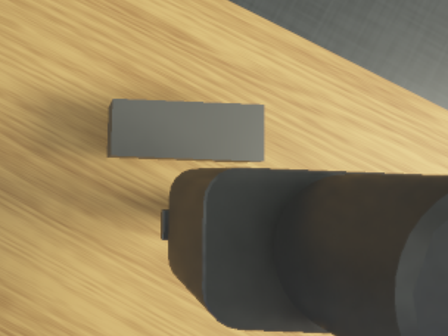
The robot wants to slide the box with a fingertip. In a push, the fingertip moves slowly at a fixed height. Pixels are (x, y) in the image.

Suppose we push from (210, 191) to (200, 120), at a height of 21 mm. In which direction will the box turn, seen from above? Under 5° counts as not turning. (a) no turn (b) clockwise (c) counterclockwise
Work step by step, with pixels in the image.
In the image, it goes mostly up.
The center of mass is at (181, 132).
The push's line passes right of the center of mass.
Pushing up, right of the center of mass, turns it counterclockwise.
Answer: c
